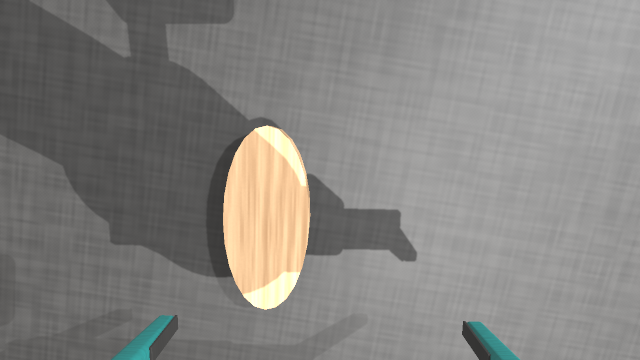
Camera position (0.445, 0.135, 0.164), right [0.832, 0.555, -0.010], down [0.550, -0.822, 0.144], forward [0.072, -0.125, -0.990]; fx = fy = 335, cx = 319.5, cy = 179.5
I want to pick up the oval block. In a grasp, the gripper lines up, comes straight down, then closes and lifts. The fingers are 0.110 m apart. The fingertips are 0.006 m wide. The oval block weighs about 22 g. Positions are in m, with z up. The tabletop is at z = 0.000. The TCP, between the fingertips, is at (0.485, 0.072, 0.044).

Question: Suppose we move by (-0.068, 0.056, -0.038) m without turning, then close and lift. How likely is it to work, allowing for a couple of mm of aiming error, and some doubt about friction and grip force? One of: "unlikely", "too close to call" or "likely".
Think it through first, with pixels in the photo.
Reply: Open fingertips: (147, 106) and (385, 109)
Their height above the table: 0.006 m
Way in: clear.
Between the pads: nothing. They close 0.005 m to the side of it.
Answer: unlikely
